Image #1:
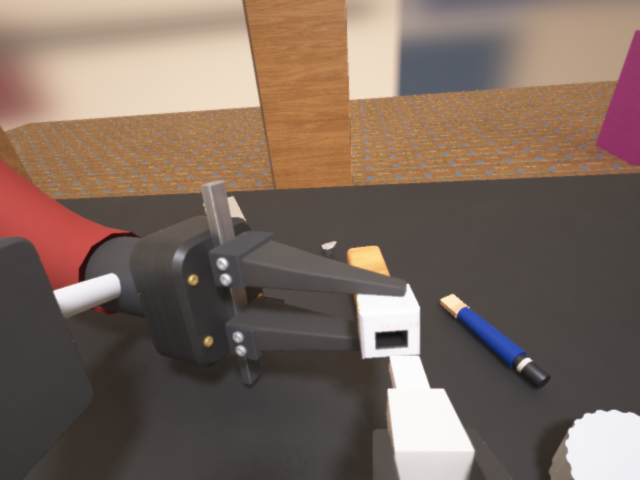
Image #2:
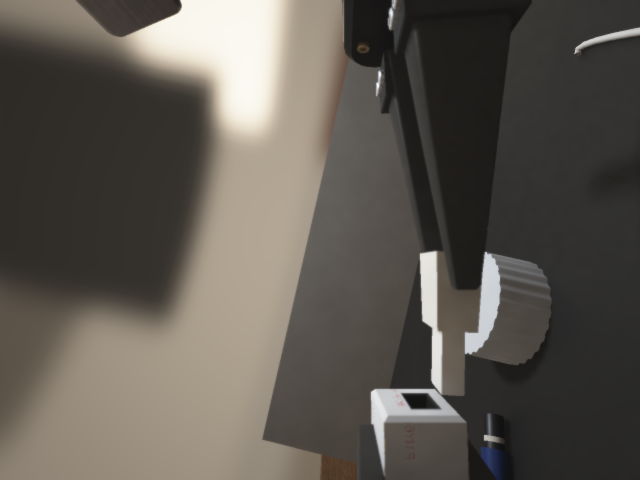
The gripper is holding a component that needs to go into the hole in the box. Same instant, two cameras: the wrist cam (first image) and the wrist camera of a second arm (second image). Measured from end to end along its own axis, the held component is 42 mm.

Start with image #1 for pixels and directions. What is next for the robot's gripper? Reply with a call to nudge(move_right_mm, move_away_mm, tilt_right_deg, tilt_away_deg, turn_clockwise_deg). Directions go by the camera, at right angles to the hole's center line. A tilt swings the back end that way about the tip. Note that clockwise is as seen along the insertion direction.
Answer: nudge(-2.0, -10.2, 1, -2, -4)
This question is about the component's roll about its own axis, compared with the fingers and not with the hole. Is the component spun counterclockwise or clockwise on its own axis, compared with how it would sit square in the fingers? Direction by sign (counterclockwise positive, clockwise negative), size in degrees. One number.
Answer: 0.0
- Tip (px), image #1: (403,362)
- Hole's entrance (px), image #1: (391,339)
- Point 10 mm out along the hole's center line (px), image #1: (396,356)
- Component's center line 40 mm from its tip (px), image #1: (430,461)
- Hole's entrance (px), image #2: (419,400)
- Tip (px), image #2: (447,389)
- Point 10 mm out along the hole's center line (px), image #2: (419,365)
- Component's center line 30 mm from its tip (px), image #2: (448,290)
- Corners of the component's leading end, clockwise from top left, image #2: (432,382), (452,383), (463,396), (441,394)
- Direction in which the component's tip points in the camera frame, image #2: [-0.04, 1.00, -0.07]
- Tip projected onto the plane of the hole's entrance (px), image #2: (447,395)
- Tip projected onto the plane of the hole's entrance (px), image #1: (402,359)
